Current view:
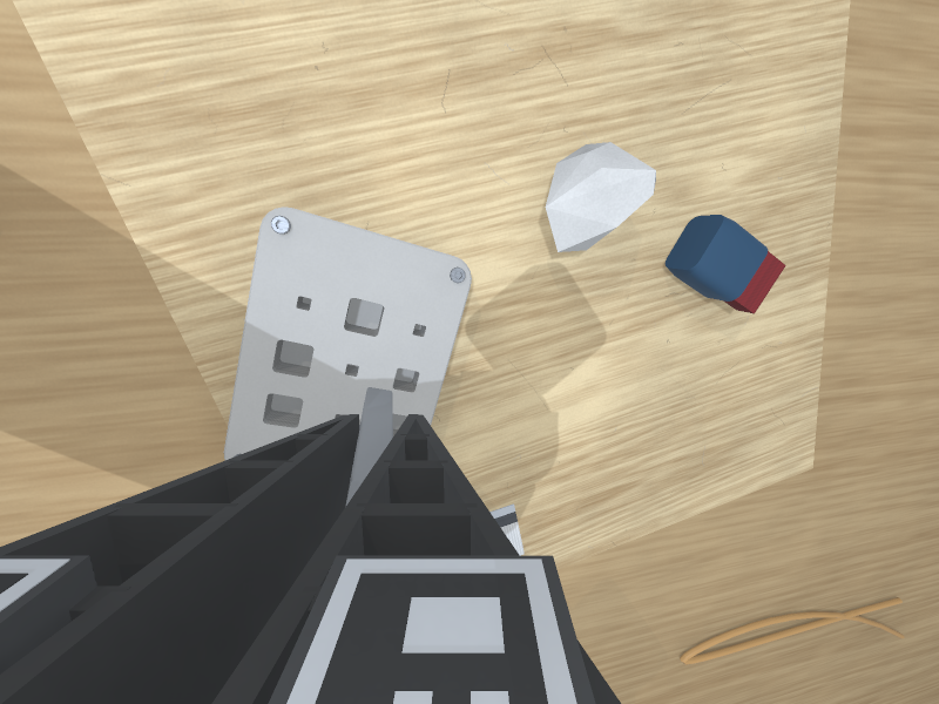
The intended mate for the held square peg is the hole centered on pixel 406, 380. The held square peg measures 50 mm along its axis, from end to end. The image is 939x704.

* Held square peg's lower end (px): (377, 400)
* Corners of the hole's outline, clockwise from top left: (397, 368), (420, 372), (414, 393), (392, 389)
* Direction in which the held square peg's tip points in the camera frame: [-0.19, -0.24, 0.95]
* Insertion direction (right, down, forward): [-0.22, -0.28, 0.93]
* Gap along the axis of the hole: 17 mm
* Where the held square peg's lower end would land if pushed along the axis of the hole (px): (377, 380)

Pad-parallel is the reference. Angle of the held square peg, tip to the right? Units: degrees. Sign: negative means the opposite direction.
-11

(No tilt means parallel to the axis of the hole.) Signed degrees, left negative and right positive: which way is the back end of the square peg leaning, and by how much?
-2°

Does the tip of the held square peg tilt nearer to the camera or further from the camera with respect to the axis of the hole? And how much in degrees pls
3° further

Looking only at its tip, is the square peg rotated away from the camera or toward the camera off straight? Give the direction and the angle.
Away from the camera, 3°

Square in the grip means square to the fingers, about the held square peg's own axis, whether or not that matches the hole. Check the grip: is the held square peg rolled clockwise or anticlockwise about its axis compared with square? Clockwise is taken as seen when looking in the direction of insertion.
Clockwise
